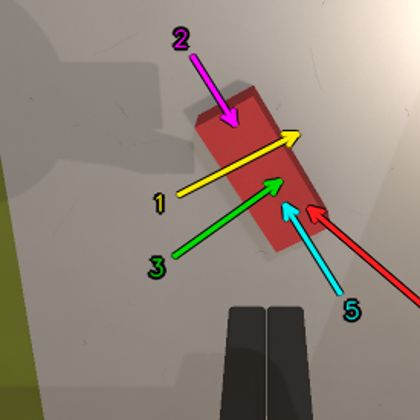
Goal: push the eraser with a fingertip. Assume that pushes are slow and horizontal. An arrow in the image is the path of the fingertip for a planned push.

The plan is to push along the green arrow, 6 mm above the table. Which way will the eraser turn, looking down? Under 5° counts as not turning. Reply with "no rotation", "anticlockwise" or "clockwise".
anticlockwise
